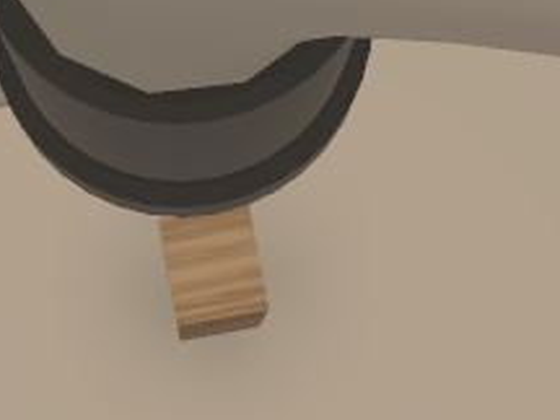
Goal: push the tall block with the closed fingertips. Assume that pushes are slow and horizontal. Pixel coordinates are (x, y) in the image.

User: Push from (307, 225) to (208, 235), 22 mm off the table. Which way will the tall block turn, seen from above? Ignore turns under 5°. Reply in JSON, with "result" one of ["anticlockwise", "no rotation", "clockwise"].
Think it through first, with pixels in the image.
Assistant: In the image, it goes mostly left.
The center of mass is at (212, 277). Projected to the push's height, it's at (211, 282).
The push's line passes above the center of mass.
Pushing left, above the center of mass, turns it counterclockwise.
Answer: {"result": "anticlockwise"}
